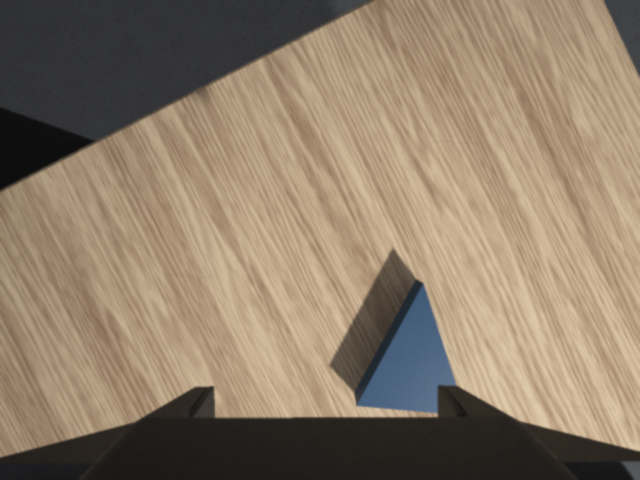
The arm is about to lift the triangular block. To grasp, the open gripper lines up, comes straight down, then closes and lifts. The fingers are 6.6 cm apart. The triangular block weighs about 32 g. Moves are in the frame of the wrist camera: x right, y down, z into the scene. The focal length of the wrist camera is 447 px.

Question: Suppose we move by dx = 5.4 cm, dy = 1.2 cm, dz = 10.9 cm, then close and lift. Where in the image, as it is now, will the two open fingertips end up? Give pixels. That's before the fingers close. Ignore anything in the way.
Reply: (362, 353) and (484, 352)

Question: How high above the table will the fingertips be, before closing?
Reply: 0.7 cm

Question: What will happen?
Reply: It's held firmly, and lifts cleanly.

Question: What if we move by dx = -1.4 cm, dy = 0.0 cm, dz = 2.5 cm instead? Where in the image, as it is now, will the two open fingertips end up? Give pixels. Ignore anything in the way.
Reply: (192, 378) and (380, 378)

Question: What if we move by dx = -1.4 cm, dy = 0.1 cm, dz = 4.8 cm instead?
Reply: (208, 365) and (371, 364)

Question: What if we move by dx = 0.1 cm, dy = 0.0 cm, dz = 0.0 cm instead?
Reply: (217, 405) and (439, 404)
